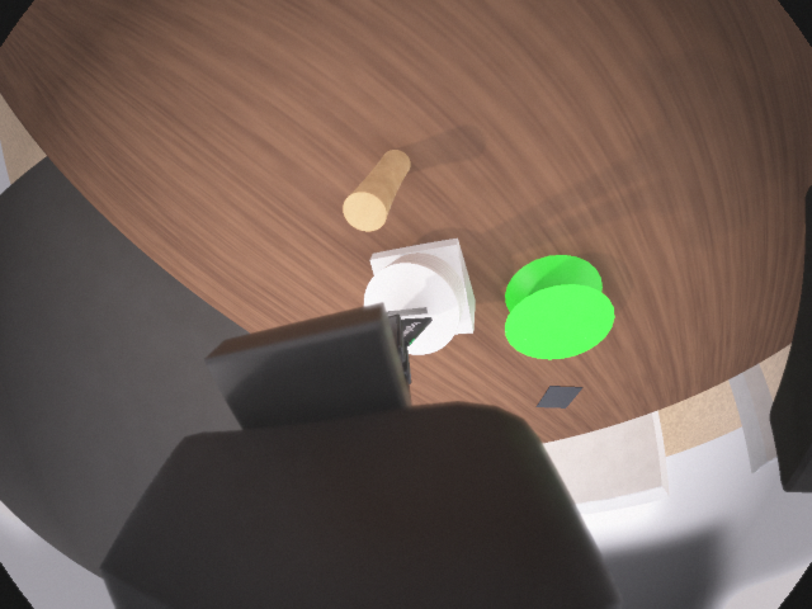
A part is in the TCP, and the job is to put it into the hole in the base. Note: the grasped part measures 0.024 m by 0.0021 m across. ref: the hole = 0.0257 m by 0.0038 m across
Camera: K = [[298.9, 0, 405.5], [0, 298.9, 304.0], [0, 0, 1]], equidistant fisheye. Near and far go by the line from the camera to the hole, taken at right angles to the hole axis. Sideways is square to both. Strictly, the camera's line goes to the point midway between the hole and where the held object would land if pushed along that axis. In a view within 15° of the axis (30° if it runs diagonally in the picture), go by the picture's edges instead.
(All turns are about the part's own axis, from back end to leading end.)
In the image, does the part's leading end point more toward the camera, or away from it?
away
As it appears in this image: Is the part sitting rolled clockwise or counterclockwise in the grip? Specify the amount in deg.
0°
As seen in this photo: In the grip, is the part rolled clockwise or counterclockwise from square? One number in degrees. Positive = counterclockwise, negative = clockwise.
0
